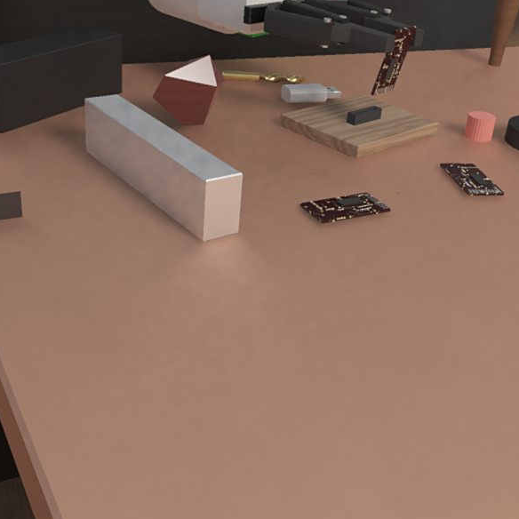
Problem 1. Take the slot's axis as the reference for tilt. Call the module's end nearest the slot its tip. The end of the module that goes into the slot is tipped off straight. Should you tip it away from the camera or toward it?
toward
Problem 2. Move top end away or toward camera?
away
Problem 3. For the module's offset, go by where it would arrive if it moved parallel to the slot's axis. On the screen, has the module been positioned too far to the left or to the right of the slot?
It has been positioned too far to the right.
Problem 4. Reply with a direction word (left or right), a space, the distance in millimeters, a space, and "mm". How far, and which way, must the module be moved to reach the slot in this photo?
left 8.6 mm
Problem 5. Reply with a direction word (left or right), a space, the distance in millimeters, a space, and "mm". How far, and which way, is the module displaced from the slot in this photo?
right 8.6 mm
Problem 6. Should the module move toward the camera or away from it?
away
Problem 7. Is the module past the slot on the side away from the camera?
No
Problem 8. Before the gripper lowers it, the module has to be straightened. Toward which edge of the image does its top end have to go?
Left
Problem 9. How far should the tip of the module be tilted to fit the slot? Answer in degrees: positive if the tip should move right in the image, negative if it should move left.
+11°
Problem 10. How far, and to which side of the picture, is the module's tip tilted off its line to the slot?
11° to the left
